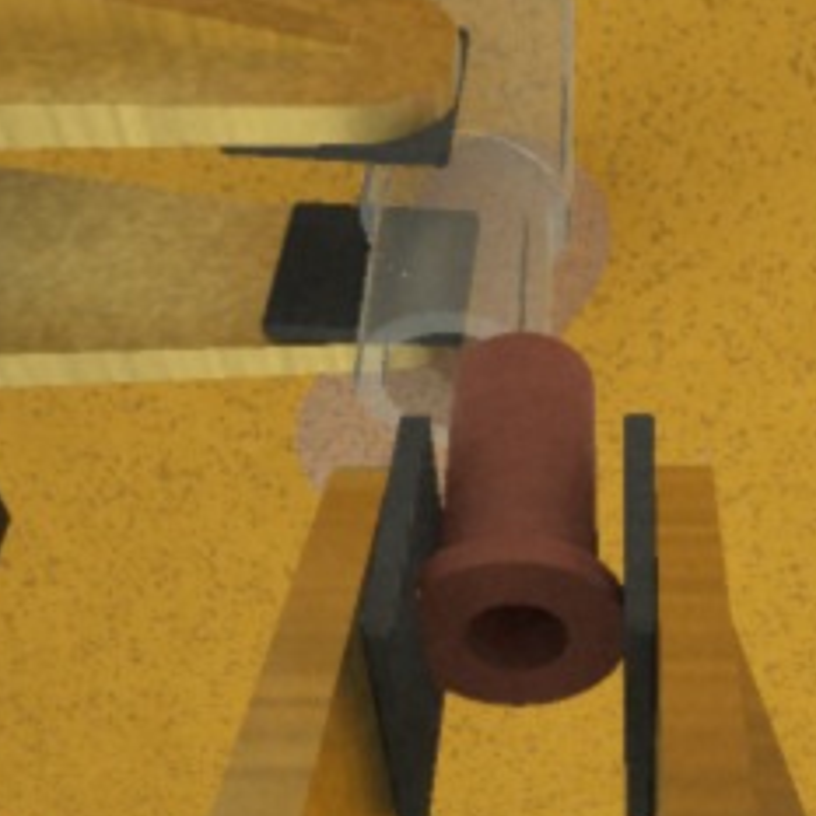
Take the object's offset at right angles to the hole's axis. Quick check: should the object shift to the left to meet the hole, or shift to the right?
It should shift to the left.

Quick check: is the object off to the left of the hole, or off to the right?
It's off to the right.

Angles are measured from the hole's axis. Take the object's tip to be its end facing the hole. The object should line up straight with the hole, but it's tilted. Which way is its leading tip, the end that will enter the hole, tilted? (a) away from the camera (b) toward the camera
a

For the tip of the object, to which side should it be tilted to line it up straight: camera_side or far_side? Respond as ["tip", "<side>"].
["tip", "camera_side"]

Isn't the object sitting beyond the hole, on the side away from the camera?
No

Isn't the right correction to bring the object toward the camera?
No
